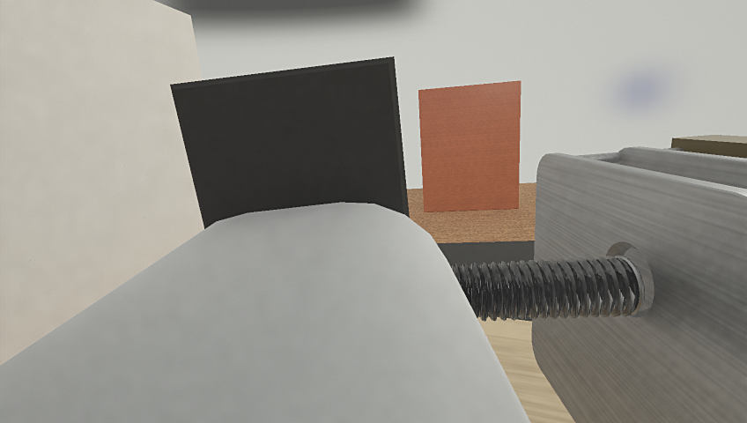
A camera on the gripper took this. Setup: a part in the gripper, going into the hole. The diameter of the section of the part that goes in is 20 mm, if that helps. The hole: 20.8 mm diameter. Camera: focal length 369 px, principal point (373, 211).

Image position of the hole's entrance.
(626, 278)

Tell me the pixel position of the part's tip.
(626, 285)

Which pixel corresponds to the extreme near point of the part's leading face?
(643, 284)

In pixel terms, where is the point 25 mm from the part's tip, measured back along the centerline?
(548, 288)

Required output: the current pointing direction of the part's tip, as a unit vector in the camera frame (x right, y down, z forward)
[0.99, -0.06, -0.08]

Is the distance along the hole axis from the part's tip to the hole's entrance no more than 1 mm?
Yes

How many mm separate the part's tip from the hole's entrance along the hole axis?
0.7 mm

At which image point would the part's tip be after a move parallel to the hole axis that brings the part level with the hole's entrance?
(628, 284)

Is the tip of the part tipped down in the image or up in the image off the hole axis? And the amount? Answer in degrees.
1.5° down

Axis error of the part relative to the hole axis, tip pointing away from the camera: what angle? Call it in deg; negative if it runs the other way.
-3.0

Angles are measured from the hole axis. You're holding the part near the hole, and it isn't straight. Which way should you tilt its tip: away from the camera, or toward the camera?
away
